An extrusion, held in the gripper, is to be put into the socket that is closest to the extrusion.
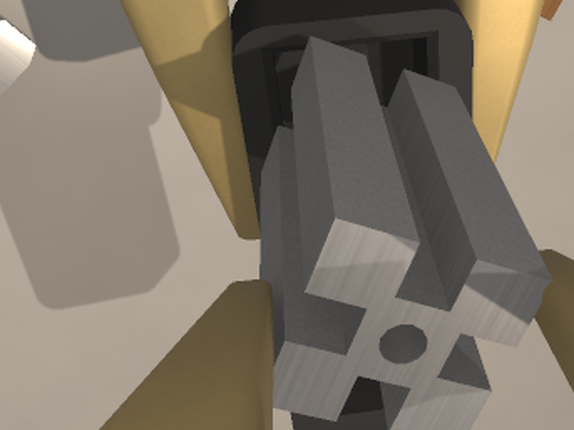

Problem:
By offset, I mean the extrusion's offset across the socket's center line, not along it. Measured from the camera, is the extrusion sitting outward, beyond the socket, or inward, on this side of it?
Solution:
Inward
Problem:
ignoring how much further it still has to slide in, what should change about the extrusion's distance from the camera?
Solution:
make it farther
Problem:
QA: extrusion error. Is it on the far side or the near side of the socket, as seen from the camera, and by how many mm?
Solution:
Near side, 0.7 mm
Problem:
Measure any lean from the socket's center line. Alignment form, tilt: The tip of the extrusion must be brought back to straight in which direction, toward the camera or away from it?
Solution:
The tip must be brought back 6° toward the camera.
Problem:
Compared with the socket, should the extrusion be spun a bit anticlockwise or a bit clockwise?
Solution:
anticlockwise
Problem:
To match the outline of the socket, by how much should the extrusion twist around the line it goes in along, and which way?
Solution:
Anticlockwise, 25°.
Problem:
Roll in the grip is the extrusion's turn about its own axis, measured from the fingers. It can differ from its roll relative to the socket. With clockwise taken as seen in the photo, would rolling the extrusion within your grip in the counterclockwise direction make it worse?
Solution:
No
